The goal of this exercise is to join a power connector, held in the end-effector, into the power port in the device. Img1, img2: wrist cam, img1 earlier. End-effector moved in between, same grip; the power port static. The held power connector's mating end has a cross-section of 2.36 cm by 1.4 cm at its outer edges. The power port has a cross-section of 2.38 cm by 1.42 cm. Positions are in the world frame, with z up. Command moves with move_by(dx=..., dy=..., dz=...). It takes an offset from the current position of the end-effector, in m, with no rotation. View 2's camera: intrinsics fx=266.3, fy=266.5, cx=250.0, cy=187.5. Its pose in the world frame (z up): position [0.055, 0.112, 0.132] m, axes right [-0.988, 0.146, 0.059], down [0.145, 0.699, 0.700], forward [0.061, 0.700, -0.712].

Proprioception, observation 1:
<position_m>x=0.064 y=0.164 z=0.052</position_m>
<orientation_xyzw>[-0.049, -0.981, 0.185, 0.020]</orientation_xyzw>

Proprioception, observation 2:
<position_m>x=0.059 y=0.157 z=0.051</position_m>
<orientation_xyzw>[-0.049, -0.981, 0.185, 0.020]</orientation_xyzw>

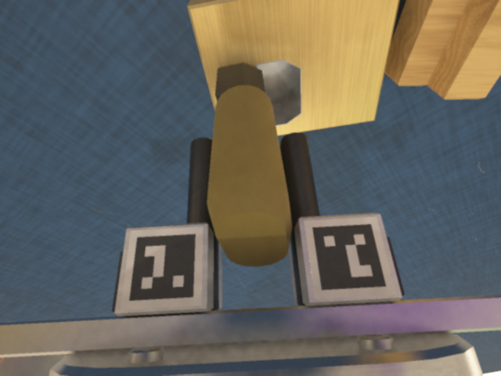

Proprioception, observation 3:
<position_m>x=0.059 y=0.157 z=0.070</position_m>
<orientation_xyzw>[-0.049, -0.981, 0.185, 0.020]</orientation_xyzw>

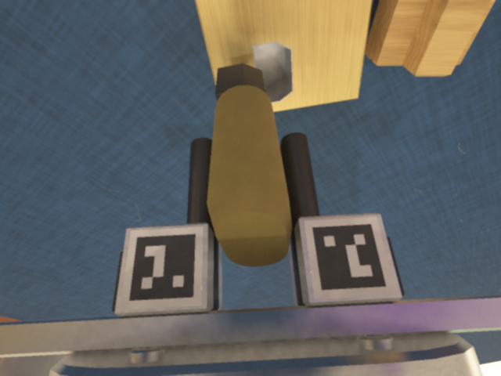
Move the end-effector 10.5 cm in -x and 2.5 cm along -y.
move_by(dx=-0.105, dy=-0.025, dz=0.000)
